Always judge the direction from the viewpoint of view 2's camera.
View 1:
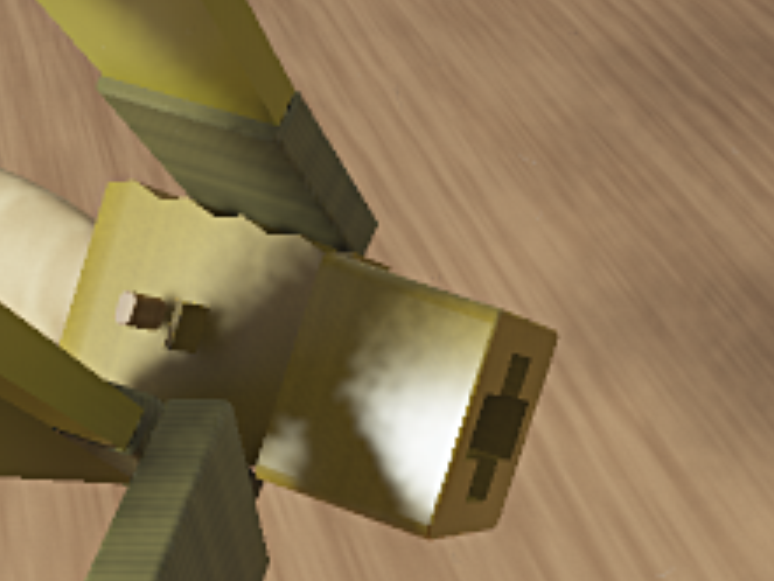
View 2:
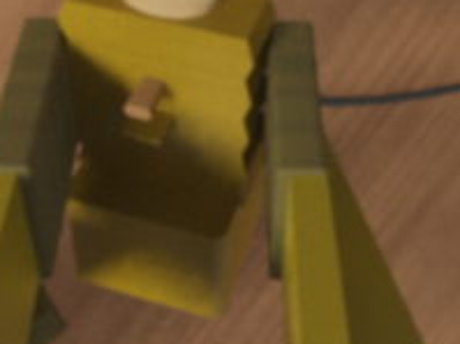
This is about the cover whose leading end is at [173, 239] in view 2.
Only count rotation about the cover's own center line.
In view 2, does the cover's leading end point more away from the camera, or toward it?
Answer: Away
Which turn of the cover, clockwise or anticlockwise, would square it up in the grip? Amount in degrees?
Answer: 17° anticlockwise
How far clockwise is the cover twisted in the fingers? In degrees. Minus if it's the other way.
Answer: 17
